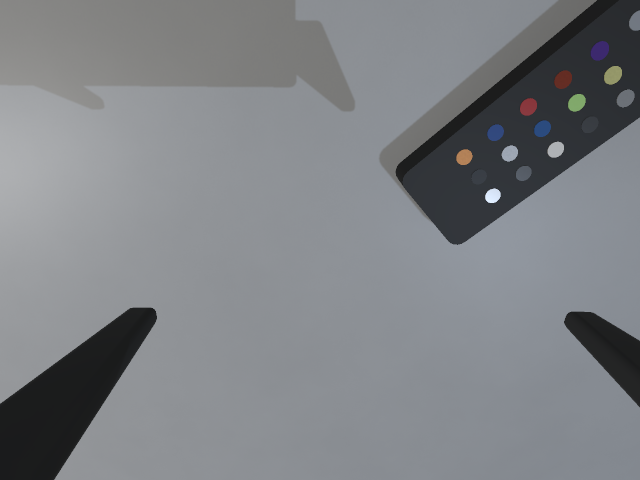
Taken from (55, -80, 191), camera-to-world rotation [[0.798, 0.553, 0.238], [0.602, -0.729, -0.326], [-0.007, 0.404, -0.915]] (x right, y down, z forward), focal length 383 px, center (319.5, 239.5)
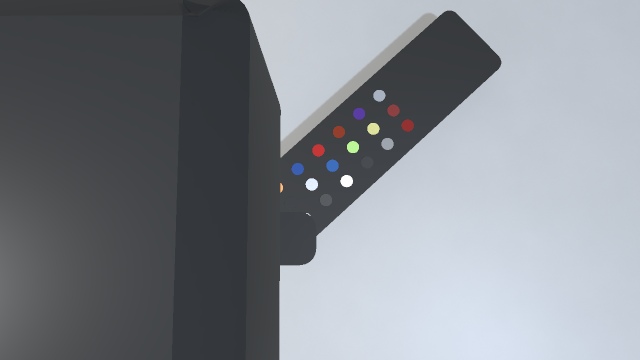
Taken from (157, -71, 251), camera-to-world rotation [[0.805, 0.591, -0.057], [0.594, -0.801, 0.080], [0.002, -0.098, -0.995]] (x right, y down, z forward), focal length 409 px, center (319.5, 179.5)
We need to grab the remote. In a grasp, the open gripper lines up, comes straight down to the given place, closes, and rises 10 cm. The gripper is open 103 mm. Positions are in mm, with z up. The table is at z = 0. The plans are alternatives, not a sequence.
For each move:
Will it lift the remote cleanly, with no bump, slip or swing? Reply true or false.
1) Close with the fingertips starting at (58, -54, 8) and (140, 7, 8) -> false
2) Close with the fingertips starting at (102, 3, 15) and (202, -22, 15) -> true
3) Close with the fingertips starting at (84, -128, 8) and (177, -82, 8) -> false
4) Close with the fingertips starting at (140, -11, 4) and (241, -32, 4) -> false
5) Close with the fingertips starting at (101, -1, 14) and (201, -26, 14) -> true
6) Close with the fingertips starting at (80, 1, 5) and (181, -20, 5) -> true
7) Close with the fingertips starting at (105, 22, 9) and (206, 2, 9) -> true
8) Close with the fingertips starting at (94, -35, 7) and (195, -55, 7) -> true
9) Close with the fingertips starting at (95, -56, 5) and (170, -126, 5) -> false
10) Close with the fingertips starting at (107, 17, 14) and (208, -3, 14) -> true
